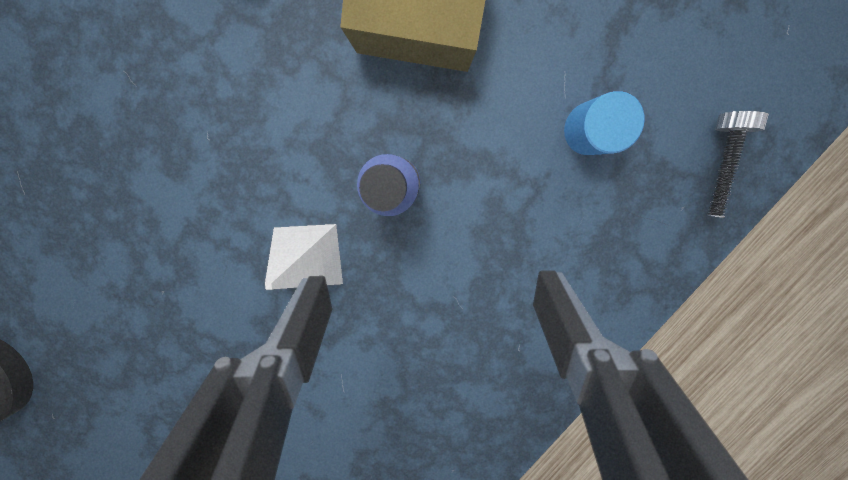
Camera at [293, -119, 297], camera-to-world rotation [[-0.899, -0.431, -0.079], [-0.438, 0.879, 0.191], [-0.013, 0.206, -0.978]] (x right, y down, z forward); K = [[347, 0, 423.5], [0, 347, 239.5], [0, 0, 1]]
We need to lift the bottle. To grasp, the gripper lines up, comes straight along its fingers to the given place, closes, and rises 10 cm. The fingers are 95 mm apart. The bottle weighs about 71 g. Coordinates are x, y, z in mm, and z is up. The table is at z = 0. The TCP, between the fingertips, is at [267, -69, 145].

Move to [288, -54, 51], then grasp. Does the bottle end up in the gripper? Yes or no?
No
